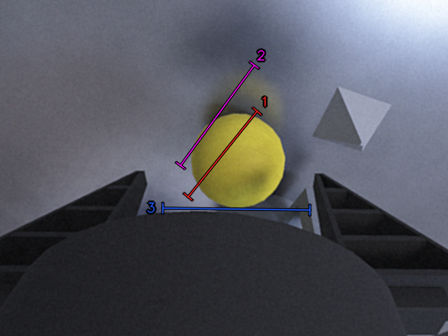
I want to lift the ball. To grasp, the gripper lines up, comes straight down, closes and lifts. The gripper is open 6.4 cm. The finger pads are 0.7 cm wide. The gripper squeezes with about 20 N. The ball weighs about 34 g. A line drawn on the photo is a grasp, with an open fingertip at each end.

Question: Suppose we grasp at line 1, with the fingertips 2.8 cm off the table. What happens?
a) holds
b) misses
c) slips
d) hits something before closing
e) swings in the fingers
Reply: a
